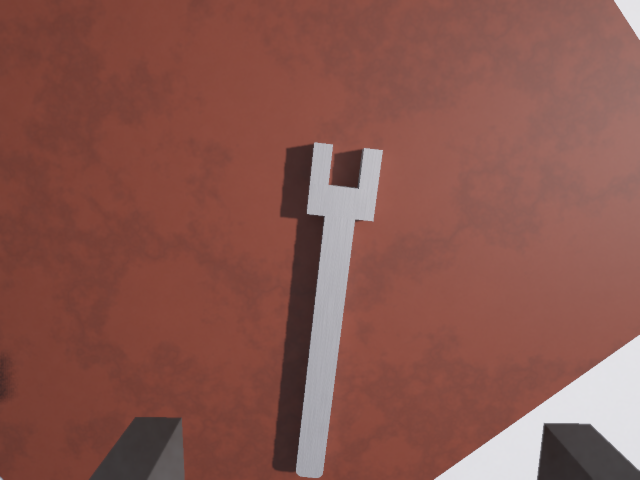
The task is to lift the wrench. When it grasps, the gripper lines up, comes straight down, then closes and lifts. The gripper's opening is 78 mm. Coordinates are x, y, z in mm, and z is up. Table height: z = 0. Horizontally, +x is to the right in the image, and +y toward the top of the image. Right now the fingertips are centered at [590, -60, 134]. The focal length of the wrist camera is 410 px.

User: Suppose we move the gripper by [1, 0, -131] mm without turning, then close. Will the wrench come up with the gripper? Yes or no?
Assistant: Yes

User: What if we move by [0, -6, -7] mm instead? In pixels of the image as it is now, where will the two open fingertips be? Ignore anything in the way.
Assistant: [197, 461] and [517, 466]

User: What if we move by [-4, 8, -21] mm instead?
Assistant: [193, 382] and [480, 386]

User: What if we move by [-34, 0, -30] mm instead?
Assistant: [105, 389] and [368, 393]

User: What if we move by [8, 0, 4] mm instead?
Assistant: [217, 474] and [580, 479]

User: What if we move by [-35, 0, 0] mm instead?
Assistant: [28, 462] and [376, 467]

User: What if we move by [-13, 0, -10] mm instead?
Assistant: [148, 432] and [461, 437]
